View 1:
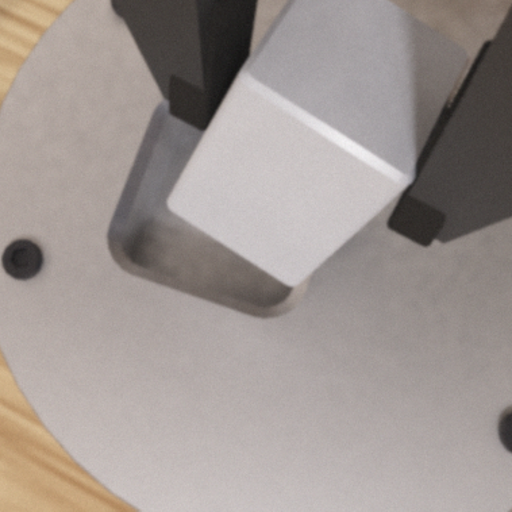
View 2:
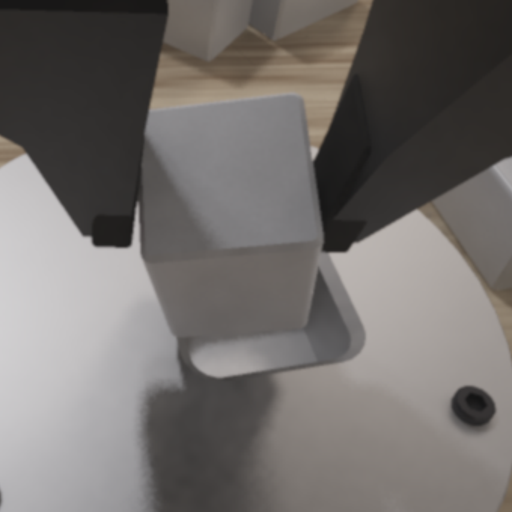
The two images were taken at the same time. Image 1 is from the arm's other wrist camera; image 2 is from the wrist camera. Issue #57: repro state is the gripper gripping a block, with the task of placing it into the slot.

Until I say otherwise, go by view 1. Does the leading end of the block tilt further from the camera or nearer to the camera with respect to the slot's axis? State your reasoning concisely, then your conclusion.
Leading end at (261, 192)
30 mm back along its center line: (342, 89)
If it were straight, that would be at (265, 122)
The difference has a component of 37.5 px further from the camera
At about 7.83 px/mm, that's 37.5 / 7.83 = 4.8 mm
Its upper end leans asin(4.8 / 30) = 9° that way, so its leading end points nearer to the camera
=> nearer

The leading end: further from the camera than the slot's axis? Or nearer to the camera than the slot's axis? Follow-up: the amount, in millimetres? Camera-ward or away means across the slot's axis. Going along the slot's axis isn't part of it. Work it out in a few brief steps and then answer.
View 1: leading end at (261, 192), slot at (226, 199)
View 2: leading end at (232, 270), slot at (255, 293)
Let g be the gap along the axis, d the offset away from view 1's camera, and s the offset to the right in view 1
s ≈ 5.5 mm
In view 1 it looks 0.5 mm out along the axis: 0.27 g + 0.96 d - 0.07 s = 0.5
In view 2 it looks 2.7 mm out along the axis: 0.62 g - 0.52 d - 0.59 s = 2.7
Solving: g = 8.4 mm, d = -1.4 mm
=> nearer, 1.4 mm

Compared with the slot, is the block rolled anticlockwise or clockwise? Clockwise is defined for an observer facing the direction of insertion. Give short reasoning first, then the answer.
Across its leading end, its midline runs from (203, 155) to (320, 230)
Matched to the slot, that would run from (198, 165) to (324, 220)
So it's rolled about 11° clockwise
=> clockwise

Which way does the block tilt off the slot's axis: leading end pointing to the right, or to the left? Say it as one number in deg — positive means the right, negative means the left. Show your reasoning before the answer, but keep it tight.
Leading end at (261, 192)
30 mm back along its center line: (342, 89)
If it were straight, that would be at (265, 122)
The difference has a component of 79.2 px to the right
At about 8.45 px/mm, that's 79.2 / 8.45 = 9.4 mm
Its upper end leans asin(9.4 / 30) = 18° that way, so its leading end points to the left
=> -18
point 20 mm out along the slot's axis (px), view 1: (223, 160)
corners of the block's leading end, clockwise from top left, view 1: (234, 108), (347, 180), (291, 284), (169, 206)
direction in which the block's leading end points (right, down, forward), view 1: [-0.25, 0.42, 0.87]
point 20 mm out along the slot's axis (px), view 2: (275, 219)
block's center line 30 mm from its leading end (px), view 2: (225, 193)
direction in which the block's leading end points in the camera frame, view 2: [0.18, 0.37, 0.91]
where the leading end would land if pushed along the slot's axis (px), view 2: (226, 300)
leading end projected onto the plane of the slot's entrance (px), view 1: (260, 207)

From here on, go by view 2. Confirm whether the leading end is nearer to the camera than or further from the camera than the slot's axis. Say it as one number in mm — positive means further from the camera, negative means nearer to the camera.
-3.0

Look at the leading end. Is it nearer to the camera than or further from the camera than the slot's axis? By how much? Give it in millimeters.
nearer, 3.0 mm
